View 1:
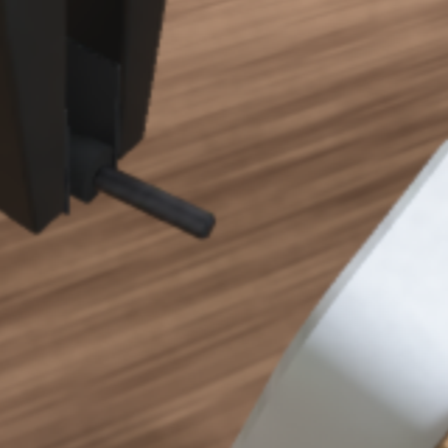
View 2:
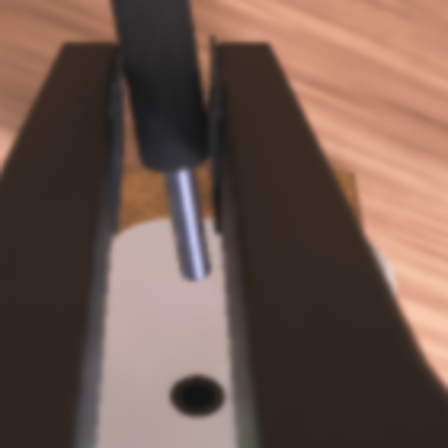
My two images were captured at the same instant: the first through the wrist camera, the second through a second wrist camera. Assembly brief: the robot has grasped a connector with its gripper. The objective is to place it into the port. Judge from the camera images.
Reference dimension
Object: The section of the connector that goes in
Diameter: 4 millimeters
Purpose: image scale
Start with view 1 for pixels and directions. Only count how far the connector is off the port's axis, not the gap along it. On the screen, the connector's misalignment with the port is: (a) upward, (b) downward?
(b) downward

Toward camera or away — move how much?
1.9 mm toward the camera.

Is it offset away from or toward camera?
Away

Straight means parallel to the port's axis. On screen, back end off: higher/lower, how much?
Lower, 10°
